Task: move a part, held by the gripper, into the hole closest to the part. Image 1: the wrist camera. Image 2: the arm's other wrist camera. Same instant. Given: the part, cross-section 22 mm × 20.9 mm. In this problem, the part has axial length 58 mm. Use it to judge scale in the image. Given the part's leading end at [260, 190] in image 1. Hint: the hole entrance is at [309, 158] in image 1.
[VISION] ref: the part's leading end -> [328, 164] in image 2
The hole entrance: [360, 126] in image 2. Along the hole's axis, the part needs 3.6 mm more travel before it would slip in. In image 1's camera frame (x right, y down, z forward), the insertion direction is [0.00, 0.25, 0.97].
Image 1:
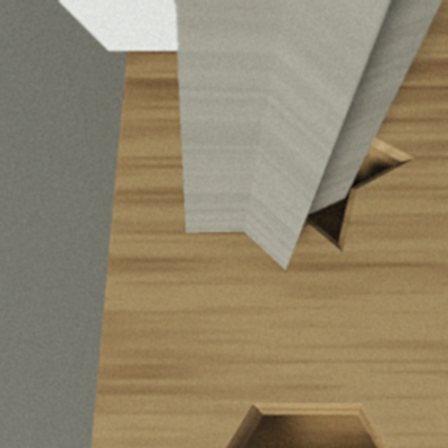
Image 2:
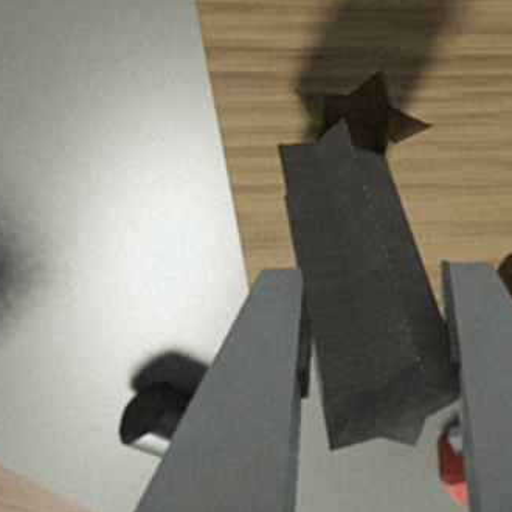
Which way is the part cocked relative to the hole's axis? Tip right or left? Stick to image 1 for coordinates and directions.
left
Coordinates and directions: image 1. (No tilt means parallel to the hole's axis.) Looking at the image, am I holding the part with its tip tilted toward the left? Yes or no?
Yes
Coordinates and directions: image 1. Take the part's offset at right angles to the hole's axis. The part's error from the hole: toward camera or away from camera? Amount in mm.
Toward camera, 5.7 mm.
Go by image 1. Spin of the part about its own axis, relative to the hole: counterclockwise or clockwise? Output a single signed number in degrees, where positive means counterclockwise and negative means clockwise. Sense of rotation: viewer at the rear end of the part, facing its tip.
0
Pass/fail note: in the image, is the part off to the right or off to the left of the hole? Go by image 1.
Off to the left
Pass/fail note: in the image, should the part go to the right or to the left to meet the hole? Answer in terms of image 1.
To the right
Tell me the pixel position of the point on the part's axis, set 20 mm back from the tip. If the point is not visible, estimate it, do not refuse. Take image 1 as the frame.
[277, 105]
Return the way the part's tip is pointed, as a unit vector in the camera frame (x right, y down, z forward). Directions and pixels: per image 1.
[-0.19, 0.26, 0.95]
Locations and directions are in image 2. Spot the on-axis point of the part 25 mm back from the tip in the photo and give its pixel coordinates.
[351, 252]
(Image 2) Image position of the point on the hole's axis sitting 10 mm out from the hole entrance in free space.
[360, 158]
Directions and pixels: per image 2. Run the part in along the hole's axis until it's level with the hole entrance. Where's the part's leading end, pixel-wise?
[328, 153]
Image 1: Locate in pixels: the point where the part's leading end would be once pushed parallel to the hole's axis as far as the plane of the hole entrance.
[263, 201]
